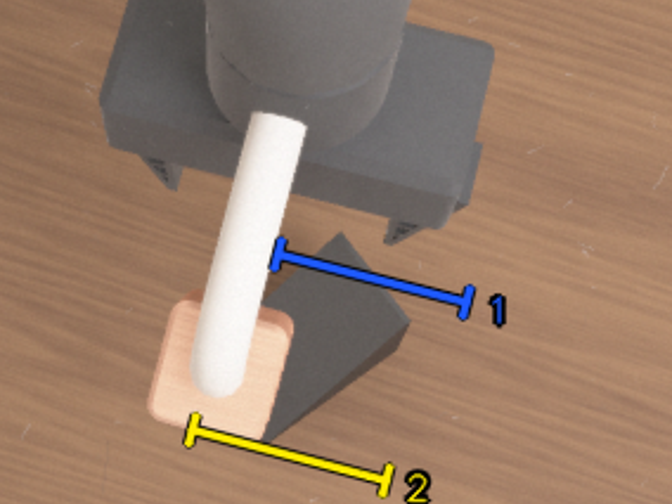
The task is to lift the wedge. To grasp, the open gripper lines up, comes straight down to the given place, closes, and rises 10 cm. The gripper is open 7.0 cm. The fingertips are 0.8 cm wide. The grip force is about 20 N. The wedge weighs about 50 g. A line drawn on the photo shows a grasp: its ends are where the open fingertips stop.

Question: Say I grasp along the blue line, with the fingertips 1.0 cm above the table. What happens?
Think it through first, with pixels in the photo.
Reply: Open fingertips: (278, 254) and (466, 302)
Way in: clear.
The fingers overlap it by 3.4 cm from their tips.
They meet a corner or a slope.
That's too steep for friction to hold.
Answer: It slips out as the fingers close.
